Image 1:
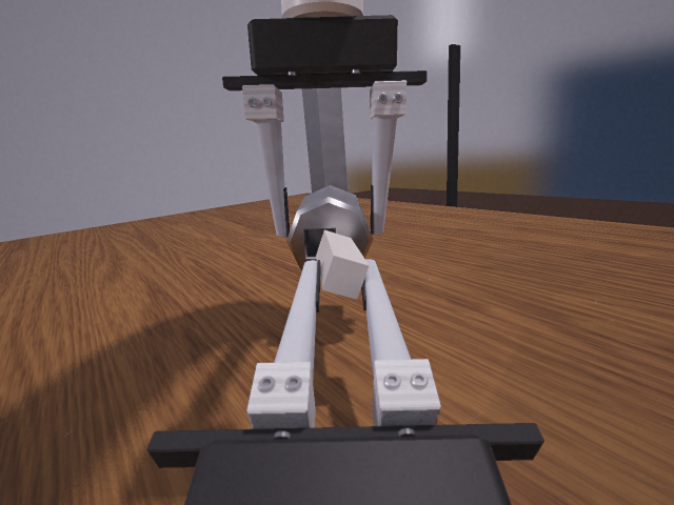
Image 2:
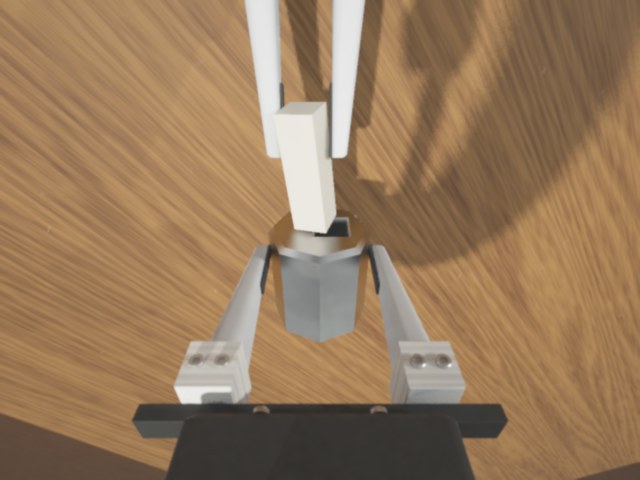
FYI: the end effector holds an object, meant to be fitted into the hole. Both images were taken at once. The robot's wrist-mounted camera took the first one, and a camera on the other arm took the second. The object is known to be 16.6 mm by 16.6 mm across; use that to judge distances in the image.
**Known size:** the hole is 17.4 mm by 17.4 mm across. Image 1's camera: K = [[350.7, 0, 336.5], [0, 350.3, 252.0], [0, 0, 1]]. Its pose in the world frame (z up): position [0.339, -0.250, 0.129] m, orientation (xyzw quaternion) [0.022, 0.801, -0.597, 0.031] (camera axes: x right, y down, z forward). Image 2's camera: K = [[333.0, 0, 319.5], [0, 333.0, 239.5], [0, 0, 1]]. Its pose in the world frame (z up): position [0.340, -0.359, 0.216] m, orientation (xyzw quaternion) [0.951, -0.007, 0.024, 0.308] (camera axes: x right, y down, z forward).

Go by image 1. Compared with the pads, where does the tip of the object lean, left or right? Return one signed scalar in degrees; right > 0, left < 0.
-6
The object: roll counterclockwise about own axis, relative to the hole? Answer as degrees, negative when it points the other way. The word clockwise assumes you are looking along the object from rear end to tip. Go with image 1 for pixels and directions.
-20
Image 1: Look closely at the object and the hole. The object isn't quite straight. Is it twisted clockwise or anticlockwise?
clockwise
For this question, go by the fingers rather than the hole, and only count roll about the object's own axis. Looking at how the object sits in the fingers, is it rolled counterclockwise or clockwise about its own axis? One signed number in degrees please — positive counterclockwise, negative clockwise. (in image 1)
-20
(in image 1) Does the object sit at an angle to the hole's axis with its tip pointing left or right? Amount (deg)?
Left, 6 deg
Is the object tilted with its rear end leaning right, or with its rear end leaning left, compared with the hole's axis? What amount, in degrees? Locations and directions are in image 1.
Right, 6 deg
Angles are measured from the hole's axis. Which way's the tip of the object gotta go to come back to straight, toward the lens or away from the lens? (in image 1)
Toward
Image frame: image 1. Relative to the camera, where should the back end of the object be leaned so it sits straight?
Away from the camera
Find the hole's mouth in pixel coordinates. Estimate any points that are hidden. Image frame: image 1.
(320, 243)
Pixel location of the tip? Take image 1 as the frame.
(333, 247)
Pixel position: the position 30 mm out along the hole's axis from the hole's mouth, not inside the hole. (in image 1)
(317, 260)
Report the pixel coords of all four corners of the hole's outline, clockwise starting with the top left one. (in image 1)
(305, 230), (334, 229), (335, 256), (306, 257)
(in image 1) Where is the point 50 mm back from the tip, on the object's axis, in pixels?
(343, 273)
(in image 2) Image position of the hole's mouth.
(331, 226)
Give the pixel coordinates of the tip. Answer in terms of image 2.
(315, 221)
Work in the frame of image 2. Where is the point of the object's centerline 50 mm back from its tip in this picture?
(302, 124)
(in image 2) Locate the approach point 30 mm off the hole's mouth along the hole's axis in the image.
(332, 171)
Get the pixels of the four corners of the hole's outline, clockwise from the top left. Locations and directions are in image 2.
(314, 218), (346, 218), (349, 236), (313, 236)
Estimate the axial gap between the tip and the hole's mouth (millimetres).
2.1 mm
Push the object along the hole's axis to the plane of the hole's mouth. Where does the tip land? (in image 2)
(315, 225)
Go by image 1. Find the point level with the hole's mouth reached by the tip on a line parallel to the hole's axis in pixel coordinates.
(333, 246)
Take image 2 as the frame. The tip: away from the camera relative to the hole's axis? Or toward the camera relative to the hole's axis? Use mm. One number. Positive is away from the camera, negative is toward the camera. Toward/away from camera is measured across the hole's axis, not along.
1.6
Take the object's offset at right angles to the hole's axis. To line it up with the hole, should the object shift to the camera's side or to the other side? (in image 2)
the camera's side
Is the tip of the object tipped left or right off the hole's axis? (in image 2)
Right
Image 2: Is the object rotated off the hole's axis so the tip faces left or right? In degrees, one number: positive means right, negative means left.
6
